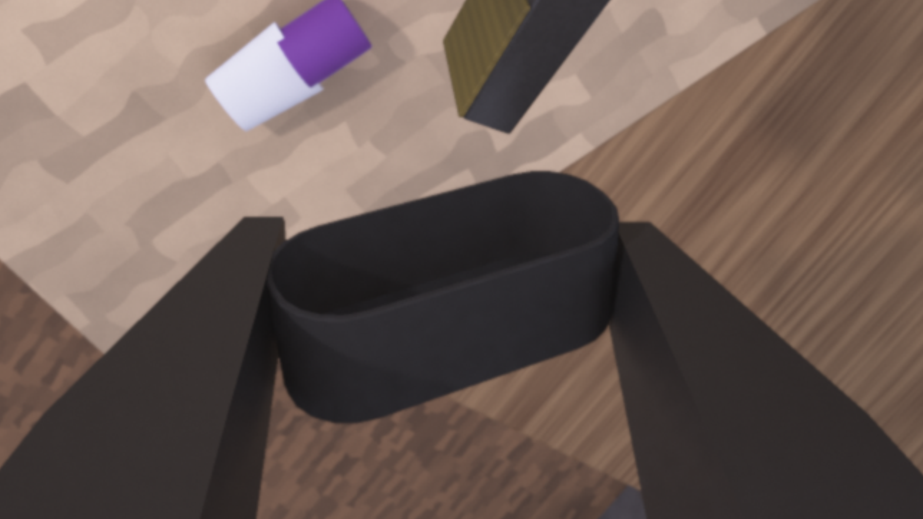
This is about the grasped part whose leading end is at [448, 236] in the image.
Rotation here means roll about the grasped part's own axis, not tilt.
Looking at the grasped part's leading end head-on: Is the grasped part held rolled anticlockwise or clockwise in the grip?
Anticlockwise
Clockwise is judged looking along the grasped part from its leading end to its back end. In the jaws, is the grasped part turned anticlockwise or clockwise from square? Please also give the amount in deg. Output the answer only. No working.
Anticlockwise, 22 deg
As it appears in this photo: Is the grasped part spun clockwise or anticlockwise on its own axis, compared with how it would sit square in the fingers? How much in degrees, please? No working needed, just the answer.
Anticlockwise, 22 deg
